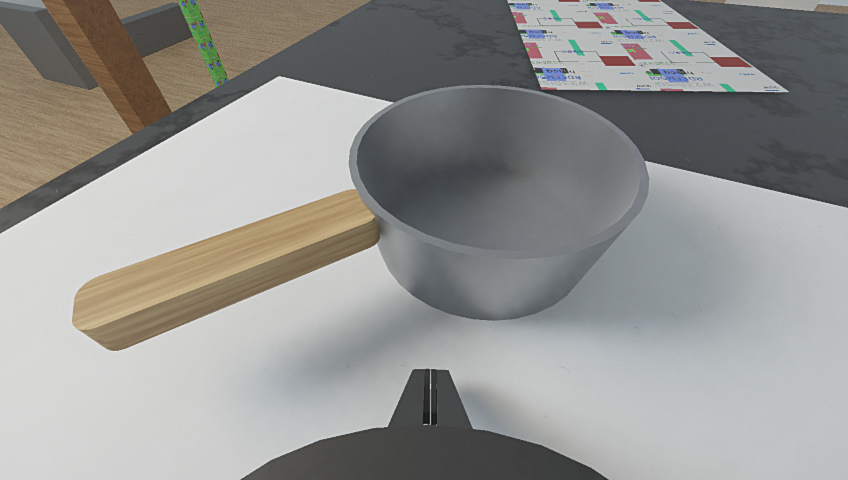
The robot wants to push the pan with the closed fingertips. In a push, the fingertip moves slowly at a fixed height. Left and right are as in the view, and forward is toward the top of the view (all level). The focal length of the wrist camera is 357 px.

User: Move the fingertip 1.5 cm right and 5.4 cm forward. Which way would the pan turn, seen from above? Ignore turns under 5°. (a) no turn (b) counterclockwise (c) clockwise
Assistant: a
